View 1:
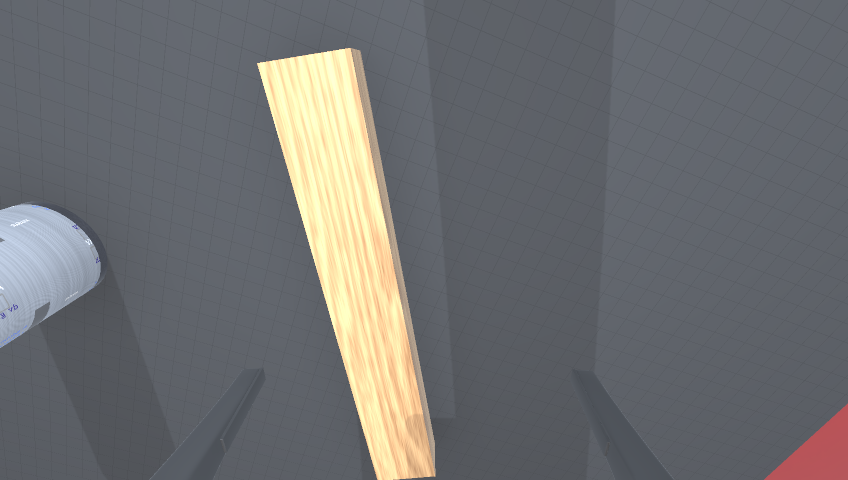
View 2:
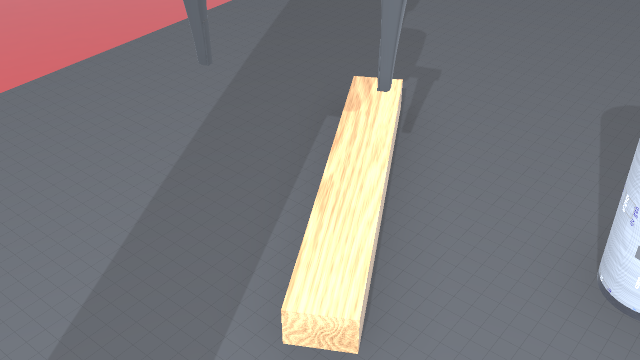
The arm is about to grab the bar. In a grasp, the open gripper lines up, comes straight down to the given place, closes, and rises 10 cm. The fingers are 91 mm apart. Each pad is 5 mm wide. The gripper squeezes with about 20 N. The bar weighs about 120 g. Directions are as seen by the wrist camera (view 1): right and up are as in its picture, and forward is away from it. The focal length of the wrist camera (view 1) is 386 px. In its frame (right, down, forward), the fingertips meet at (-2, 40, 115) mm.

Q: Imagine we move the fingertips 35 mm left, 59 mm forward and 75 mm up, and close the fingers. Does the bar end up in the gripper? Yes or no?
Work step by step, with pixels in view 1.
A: Open fingertips: (241, 161) and (442, 160)
Their height above the table: 10 mm
Way in: clear.
The fingers overlap it by 13 mm from their tips.
Width at the pads: 36 mm
Once gripped, the pads press on it about 5° from head-on.
Weight: about 120 g
Center of mass: (370, 306), 77 mm horizontally from the middle of where it's gripped
The pads can hold that.
Answer: Yes
